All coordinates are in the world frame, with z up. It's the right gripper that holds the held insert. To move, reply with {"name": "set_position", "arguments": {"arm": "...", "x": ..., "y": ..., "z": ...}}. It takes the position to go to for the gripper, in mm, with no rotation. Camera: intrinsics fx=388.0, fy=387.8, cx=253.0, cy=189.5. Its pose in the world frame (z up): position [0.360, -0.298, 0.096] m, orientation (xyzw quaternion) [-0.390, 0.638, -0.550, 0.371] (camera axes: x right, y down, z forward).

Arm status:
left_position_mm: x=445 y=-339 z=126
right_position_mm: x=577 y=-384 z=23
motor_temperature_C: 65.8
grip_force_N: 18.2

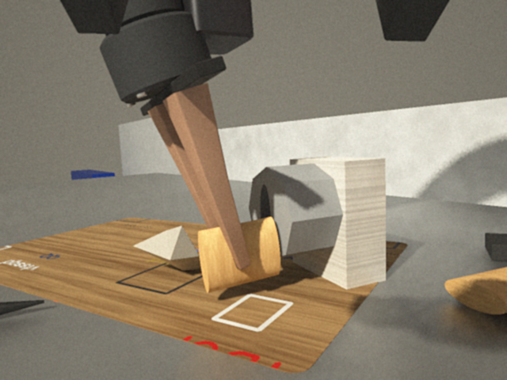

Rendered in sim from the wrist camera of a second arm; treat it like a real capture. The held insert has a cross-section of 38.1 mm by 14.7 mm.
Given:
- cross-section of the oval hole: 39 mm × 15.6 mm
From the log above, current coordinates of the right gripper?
x=577 y=-384 z=23
